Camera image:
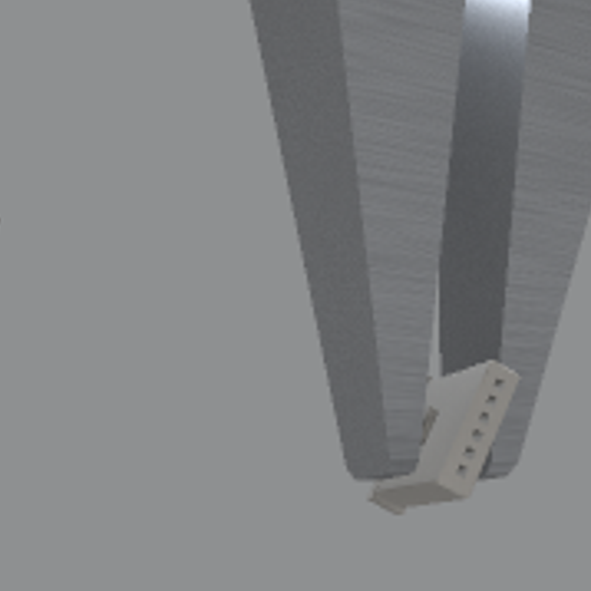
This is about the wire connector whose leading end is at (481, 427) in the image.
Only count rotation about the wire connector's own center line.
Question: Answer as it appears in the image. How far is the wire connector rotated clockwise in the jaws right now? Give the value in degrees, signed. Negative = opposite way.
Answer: 24.2
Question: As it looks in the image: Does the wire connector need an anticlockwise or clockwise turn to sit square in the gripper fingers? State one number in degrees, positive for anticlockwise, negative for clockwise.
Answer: 24.2
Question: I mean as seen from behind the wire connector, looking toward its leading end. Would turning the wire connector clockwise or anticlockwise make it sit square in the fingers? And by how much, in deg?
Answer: 24.2 degrees clockwise
